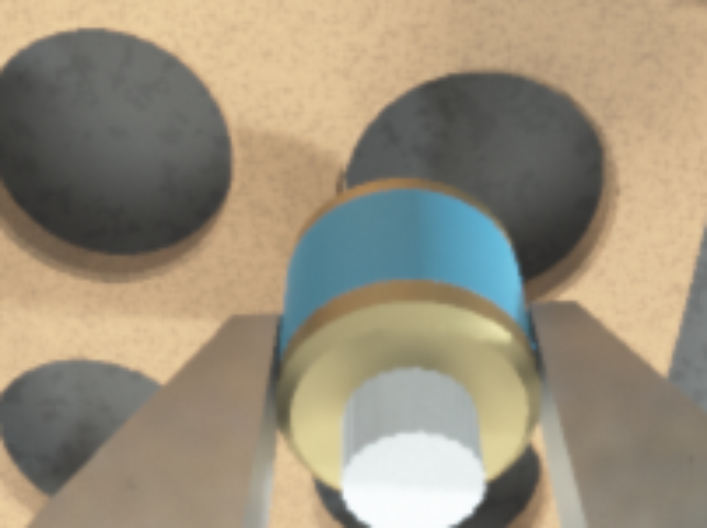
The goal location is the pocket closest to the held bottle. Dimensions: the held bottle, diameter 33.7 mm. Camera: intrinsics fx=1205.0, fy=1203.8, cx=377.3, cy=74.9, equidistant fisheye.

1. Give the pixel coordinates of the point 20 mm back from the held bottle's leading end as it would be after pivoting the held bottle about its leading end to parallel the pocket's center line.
(402, 341)
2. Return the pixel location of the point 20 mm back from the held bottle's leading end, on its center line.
(405, 352)
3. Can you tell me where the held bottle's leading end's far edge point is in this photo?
(408, 348)
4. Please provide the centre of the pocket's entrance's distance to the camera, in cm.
18.5 cm
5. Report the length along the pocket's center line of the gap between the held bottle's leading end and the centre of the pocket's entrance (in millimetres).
9.2
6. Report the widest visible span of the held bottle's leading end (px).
199
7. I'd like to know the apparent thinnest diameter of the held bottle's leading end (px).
165
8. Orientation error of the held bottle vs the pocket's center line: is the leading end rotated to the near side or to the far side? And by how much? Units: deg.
4.9° to the near side
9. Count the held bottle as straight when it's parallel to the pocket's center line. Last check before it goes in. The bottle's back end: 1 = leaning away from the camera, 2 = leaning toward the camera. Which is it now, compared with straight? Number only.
1
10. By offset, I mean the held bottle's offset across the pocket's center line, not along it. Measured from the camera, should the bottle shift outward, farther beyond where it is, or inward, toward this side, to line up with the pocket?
Inward
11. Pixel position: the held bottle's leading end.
(400, 270)
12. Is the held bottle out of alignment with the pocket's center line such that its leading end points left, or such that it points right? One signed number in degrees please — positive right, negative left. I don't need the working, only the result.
-1.0
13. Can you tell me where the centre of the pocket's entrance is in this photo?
(478, 201)
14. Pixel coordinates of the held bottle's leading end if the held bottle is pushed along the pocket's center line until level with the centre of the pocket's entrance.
(400, 241)
